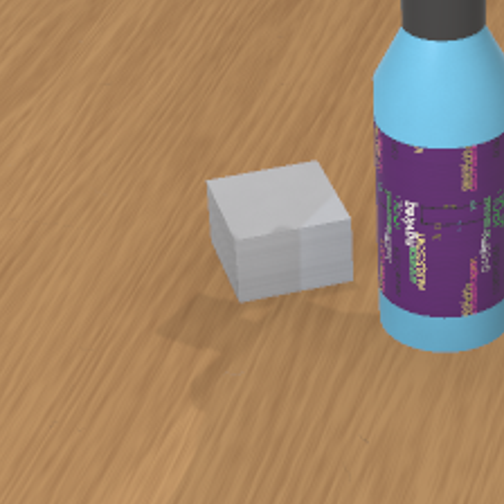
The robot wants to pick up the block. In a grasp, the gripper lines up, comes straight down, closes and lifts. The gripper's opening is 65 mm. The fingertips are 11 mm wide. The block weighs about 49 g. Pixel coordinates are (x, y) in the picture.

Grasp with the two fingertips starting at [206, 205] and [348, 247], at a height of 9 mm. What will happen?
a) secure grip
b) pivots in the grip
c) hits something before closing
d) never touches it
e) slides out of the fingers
c
